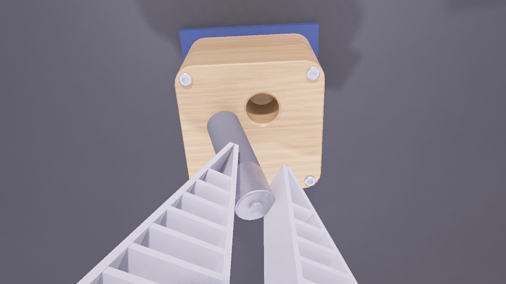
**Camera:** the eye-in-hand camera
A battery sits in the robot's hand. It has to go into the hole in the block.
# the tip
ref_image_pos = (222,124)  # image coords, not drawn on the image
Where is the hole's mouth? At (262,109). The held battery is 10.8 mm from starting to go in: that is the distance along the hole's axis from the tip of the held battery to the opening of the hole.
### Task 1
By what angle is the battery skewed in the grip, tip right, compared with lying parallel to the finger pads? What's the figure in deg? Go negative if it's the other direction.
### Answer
-19.1
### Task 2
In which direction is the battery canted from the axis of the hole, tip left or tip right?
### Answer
left
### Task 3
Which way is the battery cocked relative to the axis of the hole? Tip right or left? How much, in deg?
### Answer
16.7° left
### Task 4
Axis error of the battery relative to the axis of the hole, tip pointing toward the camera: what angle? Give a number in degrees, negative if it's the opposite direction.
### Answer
8.1
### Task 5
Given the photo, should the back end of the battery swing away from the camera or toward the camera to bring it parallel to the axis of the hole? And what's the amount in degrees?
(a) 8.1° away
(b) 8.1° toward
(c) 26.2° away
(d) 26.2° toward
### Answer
b
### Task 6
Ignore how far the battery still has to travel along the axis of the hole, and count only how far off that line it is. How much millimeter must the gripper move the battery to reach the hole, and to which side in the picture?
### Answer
17 mm to the right
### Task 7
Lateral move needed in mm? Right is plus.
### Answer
17 mm
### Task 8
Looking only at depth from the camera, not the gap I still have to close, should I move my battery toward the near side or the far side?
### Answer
Toward the near side.
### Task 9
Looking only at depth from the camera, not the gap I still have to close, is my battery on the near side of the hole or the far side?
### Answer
It's on the far side.
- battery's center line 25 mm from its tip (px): (237,160)
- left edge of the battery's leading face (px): (206,126)
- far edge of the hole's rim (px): (261,124)
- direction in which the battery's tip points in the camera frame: [-0.28, -0.59, 0.76]
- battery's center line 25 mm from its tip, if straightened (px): (218,153)
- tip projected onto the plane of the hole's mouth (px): (224,113)
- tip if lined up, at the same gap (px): (263,120)
